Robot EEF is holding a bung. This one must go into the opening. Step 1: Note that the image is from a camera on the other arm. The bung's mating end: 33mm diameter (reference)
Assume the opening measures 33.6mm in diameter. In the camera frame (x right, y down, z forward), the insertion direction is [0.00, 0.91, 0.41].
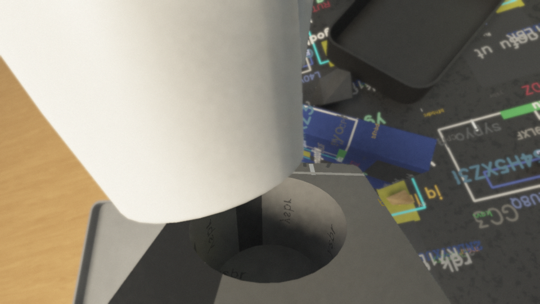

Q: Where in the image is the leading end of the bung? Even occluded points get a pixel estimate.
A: (217, 163)
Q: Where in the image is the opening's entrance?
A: (268, 212)
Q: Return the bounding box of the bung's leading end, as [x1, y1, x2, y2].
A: [118, 134, 303, 223]
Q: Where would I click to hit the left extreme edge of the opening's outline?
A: (190, 219)
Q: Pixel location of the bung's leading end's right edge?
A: (300, 144)
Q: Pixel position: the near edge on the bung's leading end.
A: (202, 216)
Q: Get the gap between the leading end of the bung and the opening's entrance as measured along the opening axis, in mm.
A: 14.8 mm
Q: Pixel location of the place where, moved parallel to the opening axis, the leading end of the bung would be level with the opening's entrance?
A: (224, 230)
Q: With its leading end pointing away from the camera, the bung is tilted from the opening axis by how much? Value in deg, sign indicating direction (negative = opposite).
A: -3
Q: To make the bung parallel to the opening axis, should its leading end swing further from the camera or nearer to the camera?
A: Further
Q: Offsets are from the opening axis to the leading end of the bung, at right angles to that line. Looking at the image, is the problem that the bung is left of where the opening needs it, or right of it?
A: It's left of it.
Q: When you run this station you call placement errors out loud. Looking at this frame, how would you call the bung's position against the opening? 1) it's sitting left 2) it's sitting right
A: 1
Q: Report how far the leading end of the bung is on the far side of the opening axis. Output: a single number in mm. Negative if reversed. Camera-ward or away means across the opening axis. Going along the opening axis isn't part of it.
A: -4.3
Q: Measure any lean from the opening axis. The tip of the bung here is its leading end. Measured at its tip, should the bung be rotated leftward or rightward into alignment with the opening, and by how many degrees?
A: Leftward, 11°
